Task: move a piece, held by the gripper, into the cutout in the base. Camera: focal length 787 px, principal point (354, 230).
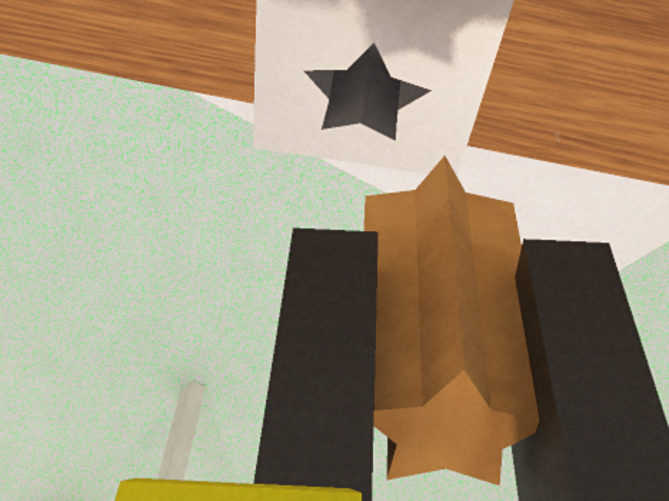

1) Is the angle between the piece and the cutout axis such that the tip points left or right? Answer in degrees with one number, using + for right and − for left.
-3
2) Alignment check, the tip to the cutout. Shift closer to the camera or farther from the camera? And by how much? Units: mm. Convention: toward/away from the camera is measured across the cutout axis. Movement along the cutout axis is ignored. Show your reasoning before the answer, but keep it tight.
Tip at (436, 218), cutout at (365, 96)
Gap along the axis ≈ 29.8 mm
Pushed straight in, it lands at (441, 88)
Its miss has a component of 13.5 px closer to the camera
Scale that way ≈ 4.36 px/mm
Offset = 13.5 / 4.36 = 3.1 mm
Final answer: Farther, 3.1 mm
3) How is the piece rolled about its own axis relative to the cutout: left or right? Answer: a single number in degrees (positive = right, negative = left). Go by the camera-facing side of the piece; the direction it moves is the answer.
-6
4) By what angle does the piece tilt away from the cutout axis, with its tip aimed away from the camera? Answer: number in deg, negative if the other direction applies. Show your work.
Tip at (436, 218)
30 mm back along its center line: (447, 372)
If it were straight, that would be at (430, 397)
The difference has a component of 22.3 px closer to the camera
At about 3.94 px/mm, that's 22.3 / 3.94 = 5.7 mm
Its back end leans asin(5.7 / 30) = 11° that way, so its tip points farther from the camera
Final answer: 11
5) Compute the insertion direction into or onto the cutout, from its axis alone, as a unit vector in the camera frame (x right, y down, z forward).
[0.09, -0.77, 0.63]
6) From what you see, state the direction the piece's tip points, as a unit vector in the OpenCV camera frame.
[0.04, -0.64, 0.77]
